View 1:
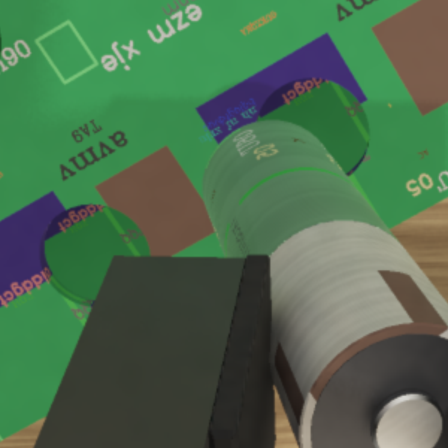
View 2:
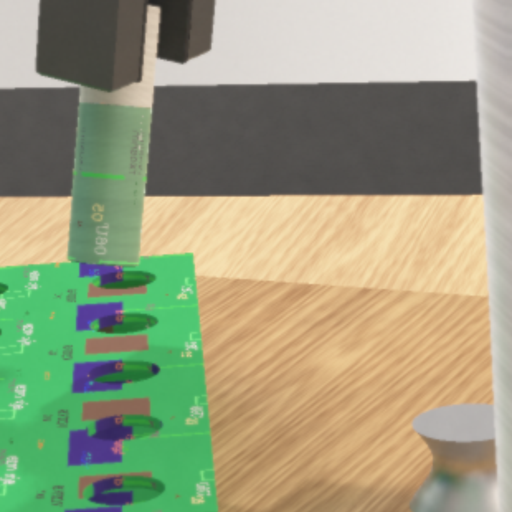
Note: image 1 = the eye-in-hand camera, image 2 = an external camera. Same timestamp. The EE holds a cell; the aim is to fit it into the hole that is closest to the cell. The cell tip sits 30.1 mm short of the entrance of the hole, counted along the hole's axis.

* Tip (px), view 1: (268, 183)
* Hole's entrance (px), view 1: (312, 134)
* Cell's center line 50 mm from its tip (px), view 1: (360, 344)
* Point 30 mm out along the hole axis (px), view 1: (299, 191)
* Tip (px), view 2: (102, 263)
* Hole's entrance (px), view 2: (124, 372)
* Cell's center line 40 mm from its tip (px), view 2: (115, 104)
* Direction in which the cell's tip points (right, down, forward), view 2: [-0.08, 0.99, 0.10]
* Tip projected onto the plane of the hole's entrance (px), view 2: (112, 376)
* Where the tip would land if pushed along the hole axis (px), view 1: (286, 127)
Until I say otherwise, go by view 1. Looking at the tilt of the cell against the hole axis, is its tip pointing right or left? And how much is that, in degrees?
Left, 16°
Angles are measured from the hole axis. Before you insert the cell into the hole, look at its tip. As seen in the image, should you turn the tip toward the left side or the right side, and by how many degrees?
The right side, 16 degrees
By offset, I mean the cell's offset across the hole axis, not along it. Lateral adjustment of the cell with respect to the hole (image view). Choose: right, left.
Right
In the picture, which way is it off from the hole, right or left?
left
